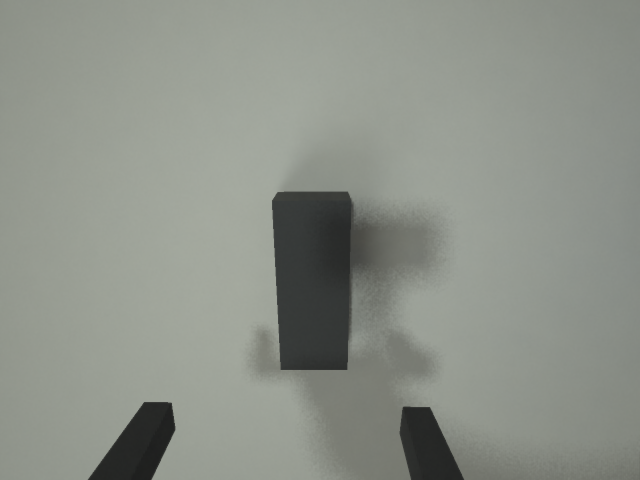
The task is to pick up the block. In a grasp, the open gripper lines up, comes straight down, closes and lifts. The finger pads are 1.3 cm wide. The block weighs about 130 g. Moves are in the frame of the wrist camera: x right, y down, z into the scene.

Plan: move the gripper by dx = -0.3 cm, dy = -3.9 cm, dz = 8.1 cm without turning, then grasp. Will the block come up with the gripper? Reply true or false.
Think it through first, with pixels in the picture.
Open fingertips: (226, 280) and (363, 282)
Their height above the table: 3.3 cm
Way in: clear.
Between the pads: nothing. They close 0.6 cm short of it.
Answer: false

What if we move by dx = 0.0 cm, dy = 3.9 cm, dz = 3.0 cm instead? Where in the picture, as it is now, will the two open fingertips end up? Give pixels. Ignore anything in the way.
(202, 469) and (385, 473)

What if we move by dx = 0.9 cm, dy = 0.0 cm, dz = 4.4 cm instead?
(230, 369) and (397, 372)

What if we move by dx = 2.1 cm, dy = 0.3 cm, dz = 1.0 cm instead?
(239, 412) and (450, 416)

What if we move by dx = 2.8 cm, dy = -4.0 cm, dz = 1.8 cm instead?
(260, 295) and (458, 299)

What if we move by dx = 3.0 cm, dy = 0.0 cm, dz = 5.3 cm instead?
(277, 363) and (435, 366)

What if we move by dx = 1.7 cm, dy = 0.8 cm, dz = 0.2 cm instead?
(223, 435) and (446, 439)

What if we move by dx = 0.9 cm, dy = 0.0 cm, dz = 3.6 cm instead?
(225, 376) and (401, 380)
